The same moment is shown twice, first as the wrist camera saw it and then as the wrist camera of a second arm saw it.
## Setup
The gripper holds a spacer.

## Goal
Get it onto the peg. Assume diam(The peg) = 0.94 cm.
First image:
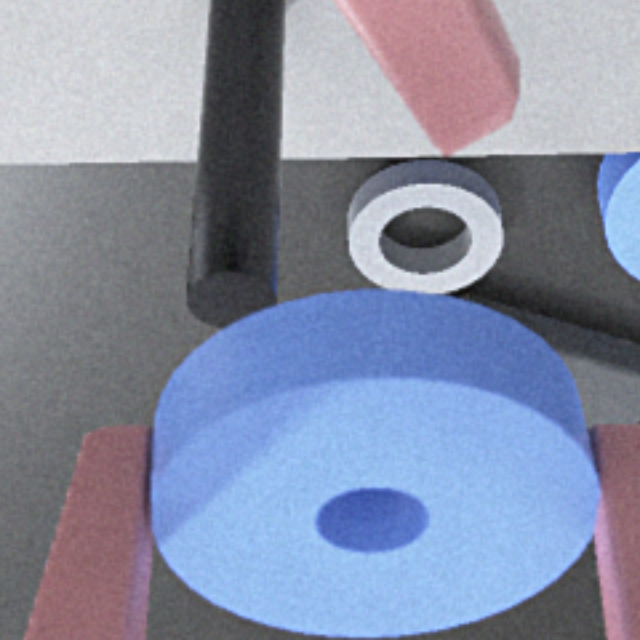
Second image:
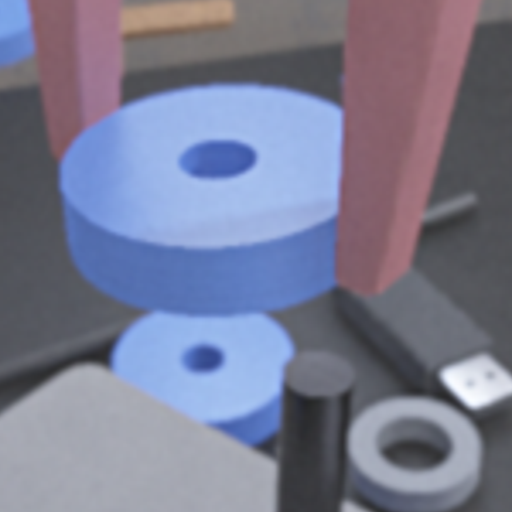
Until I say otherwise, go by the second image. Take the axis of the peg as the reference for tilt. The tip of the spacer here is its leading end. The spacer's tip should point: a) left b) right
a
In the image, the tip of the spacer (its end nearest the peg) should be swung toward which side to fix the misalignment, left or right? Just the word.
left
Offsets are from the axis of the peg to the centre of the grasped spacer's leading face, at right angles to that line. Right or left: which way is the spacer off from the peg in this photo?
It's off to the left.
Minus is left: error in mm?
-13 mm
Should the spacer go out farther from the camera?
No
